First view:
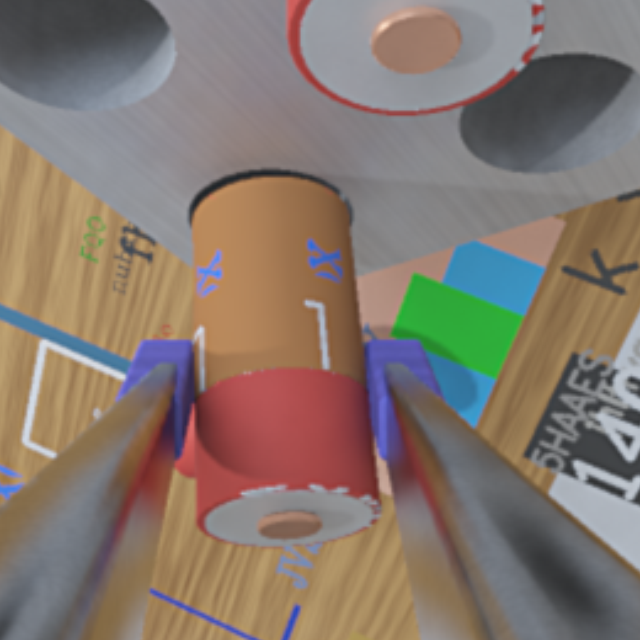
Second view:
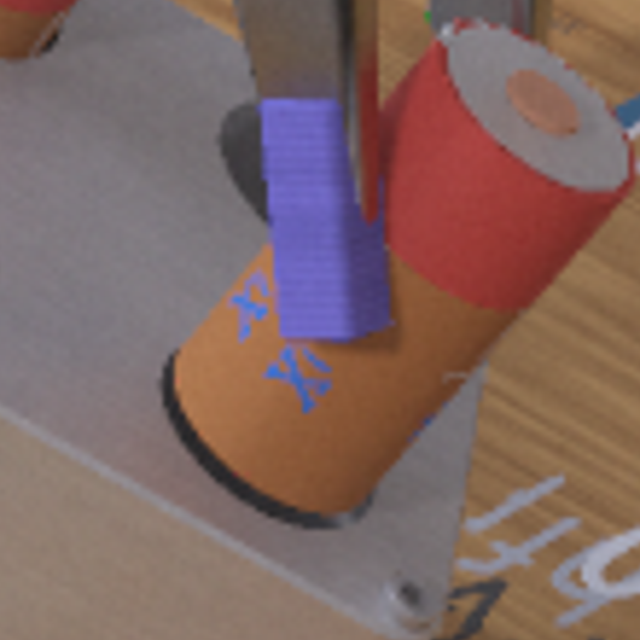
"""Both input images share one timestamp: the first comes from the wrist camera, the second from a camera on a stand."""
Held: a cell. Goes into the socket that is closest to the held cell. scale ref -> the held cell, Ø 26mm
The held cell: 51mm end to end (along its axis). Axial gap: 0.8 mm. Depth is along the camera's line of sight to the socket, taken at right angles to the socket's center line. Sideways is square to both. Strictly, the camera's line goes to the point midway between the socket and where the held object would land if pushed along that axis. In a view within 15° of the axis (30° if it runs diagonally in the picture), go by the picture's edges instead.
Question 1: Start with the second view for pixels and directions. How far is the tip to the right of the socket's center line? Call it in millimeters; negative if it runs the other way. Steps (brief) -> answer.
Tip at [270, 426], socket at [268, 434]
Gap along the axis ≈ 0.8 mm
Pushed straight in, it lands at [266, 431]
Its miss has a component of 3.5 px to the left
Scale that way ≈ 9.14 px/mm
Offset = 3.5 / 9.14 = 0.4 mm
Answer: -0.4
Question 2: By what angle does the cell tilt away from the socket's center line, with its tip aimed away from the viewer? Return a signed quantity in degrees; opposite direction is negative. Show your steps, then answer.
Tip at [270, 426]
50 mm back along its center line: [539, 107]
If it were straight, that would be at [523, 109]
The difference has a component of 12.2 px away from the viewer
At about 4.72 px/mm, that's 12.2 / 4.72 = 2.6 mm
Its rear end leans asin(2.6 / 50) = 3° that way, so its tip points toward the viewer
Answer: -3
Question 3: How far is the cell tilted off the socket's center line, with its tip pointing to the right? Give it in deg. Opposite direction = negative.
-1
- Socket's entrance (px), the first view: [270, 218]
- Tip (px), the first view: [270, 220]
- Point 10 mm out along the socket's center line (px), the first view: [270, 269]
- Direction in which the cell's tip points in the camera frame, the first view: [-0.06, -0.82, 0.57]
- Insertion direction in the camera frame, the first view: [0.00, -0.82, 0.58]
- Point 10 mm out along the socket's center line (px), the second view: [317, 373]
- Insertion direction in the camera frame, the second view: [-0.50, 0.60, 0.63]
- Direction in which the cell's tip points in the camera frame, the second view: [-0.54, 0.61, 0.58]
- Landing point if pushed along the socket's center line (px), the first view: [270, 216]
